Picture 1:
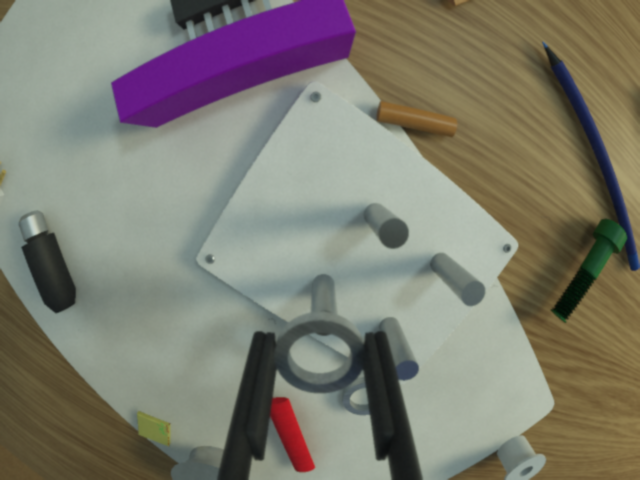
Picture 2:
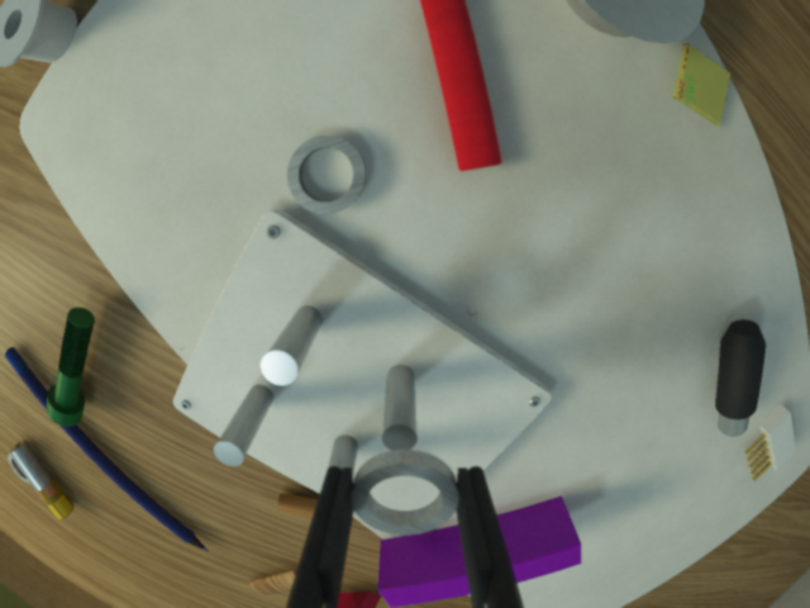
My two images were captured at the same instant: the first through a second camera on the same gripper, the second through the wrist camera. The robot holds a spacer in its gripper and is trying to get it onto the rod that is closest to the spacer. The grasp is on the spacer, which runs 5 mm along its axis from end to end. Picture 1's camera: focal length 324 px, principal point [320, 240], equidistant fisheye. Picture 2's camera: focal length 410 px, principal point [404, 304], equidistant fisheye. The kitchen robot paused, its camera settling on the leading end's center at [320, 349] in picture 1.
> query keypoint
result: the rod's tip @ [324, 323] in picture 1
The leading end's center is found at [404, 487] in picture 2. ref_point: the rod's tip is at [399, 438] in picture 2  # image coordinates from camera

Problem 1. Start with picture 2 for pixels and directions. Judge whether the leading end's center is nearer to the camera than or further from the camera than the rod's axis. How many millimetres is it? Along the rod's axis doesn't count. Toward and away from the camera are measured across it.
further, 1.2 mm
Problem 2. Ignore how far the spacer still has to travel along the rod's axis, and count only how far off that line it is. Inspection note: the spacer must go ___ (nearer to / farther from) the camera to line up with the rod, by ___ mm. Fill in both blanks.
Nearer to, 1.2 mm
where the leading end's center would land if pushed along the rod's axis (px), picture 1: [320, 320]
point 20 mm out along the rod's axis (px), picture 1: [325, 360]
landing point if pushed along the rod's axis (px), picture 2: [404, 442]
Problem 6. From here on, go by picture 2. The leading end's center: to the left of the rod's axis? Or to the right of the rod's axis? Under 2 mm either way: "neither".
neither
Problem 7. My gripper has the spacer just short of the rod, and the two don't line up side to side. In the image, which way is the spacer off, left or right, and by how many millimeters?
Right, 1.4 mm
